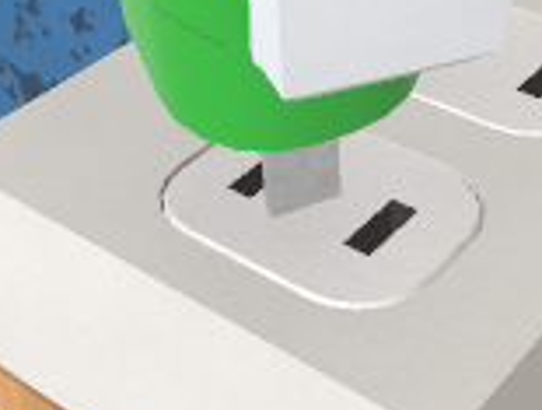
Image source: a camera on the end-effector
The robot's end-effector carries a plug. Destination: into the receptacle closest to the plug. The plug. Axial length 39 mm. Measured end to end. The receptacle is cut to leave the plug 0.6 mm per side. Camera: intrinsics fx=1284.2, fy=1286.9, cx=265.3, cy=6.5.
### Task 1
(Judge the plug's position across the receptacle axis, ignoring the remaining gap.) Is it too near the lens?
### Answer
No
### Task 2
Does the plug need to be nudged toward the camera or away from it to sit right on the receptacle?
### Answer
Toward it
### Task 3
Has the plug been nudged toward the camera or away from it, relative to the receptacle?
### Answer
Away from it
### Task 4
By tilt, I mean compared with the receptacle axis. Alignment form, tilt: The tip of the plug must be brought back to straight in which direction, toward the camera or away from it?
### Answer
The tip must be brought back 13° toward the camera.
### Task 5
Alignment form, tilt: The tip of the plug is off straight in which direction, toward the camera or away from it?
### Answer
The tip is off straight by 13° away from the camera.
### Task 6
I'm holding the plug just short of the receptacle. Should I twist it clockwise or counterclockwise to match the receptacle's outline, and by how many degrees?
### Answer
Counterclockwise, 31 degrees.
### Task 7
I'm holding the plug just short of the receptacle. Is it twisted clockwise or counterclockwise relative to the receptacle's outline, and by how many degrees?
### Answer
Clockwise, 31 degrees.
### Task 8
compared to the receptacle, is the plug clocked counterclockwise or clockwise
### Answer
clockwise
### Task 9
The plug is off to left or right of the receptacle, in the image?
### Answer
Left
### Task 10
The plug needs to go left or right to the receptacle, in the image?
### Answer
Right
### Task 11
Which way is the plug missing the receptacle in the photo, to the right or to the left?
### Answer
It's missing it to the left.
